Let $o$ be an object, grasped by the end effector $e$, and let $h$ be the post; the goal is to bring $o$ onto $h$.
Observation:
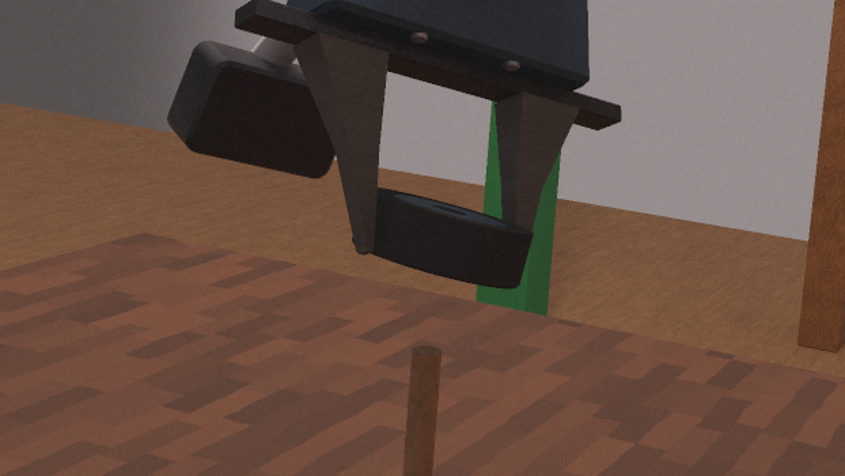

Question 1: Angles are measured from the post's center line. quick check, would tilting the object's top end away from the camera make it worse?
yes

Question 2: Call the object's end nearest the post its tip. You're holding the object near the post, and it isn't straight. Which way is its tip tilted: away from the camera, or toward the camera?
toward

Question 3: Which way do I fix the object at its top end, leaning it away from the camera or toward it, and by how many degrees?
Toward the camera, 8°

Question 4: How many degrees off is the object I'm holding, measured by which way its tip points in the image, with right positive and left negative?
-11°

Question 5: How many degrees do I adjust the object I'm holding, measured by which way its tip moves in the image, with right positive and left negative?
11°
